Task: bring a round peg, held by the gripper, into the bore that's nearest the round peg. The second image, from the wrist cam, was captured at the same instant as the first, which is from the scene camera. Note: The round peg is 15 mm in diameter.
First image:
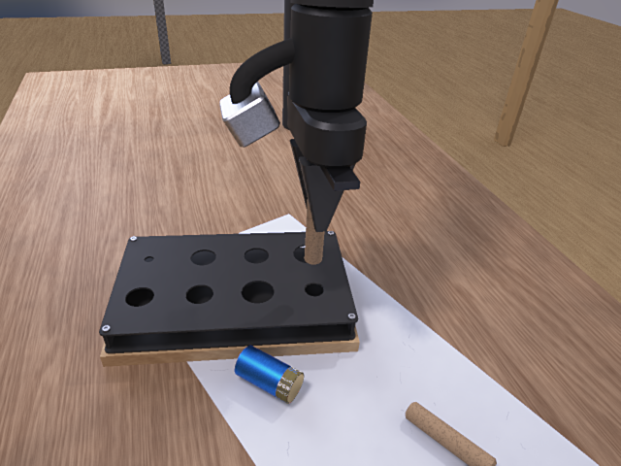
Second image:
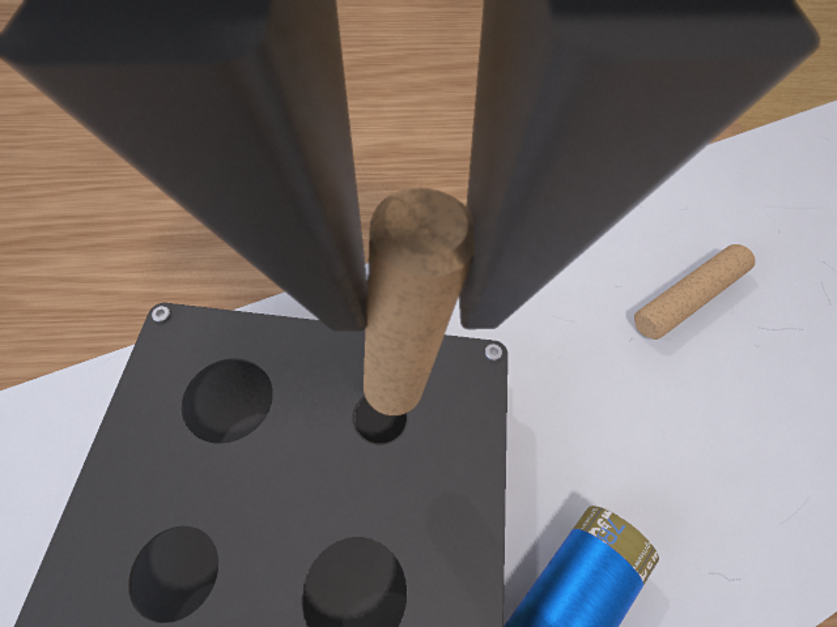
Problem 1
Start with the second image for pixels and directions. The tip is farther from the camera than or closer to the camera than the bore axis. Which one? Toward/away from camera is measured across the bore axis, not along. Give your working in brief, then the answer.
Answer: The second image: tip at (392, 388), bore at (380, 416)
The first image: tip at (313, 260), bore at (314, 289)
Let g be the gap along the axis, d the offset away from the second image's camera, and s the offset to the right in the second image
s ≈ 3.8 mm
In the second image it looks 6.7 mm out along the axis: 0.29 g + 0.96 d - 0.04 s = 6.7
In the first image it looks 24.3 mm out along the axis: 0.73 g + 0.23 d - 0.64 s = 24.3
Solving: g = 38.0 mm, d = -4.3 mm
Final answer: Closer
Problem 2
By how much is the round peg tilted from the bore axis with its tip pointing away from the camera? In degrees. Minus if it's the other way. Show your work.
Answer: If it were straight, the round peg would be seen about 20° from end-on
It's seen about 19° from end-on
Its tail end leans 20 - 19 = 1° closer to the camera, so its tip points farther from the camera
Final answer: 1
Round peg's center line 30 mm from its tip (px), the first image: (315, 232)
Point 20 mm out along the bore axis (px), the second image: (379, 396)
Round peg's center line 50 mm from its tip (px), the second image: (412, 290)
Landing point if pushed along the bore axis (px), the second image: (392, 429)
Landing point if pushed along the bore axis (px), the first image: (310, 292)
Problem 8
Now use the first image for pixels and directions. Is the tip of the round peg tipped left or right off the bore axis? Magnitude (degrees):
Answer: 0°
